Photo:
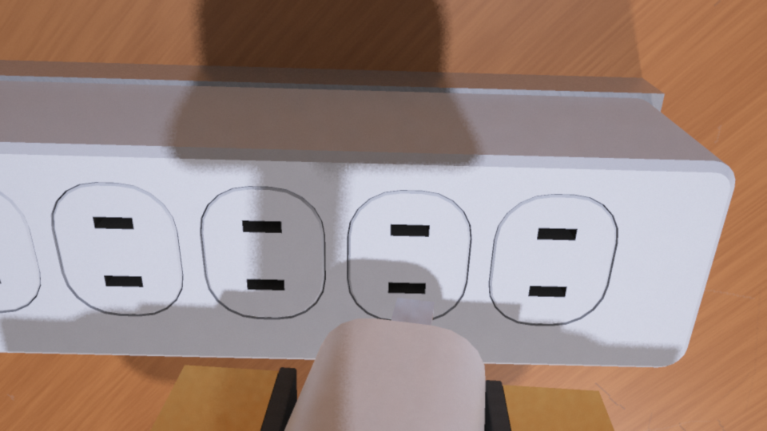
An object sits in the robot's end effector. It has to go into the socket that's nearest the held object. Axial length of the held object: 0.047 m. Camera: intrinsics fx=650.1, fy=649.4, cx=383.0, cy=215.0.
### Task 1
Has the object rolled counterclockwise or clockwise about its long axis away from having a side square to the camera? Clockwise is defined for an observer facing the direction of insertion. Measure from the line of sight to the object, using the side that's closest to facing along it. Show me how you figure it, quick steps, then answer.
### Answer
Across its tip, its midline runs from (395, 332) to (432, 336)
Square to the camera, that would run from (395, 330) to (431, 338)
So it's rolled about 6° counterclockwise
So: Counterclockwise

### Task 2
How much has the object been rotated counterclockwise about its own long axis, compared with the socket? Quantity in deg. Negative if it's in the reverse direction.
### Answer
-1

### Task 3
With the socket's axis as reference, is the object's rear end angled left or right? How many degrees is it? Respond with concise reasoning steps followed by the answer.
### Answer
Tip at (413, 334)
20 mm back along its center line: (397, 411)
If it were straight, that would be at (419, 418)
The difference has a component of 21.1 px left
At about 6.94 px/mm, that's 21.1 / 6.94 = 3.0 mm
Its rear end leans asin(3.0 / 20) = 9° that way, so its tip points right
So: 9 deg left

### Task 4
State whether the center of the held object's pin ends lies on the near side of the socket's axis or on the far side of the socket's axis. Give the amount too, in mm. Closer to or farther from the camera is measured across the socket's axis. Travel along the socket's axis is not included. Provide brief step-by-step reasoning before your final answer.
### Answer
Tip at (413, 334), socket at (408, 260)
Gap along the axis ≈ 16.2 mm
Pushed straight in, it lands at (410, 283)
Its miss has a component of 23.7 px to the far side
Scale that way ≈ 4.45 px/mm
Offset = 23.7 / 4.45 = 5.3 mm
So: 5.3 mm to the far side

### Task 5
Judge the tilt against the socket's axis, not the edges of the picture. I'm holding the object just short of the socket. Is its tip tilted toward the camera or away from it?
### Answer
Away from the camera.

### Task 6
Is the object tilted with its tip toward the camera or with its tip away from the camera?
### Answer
It's tilted 4° with its tip away from the camera.
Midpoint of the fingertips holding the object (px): (388, 409)
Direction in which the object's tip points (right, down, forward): [0.16, -0.39, 0.91]
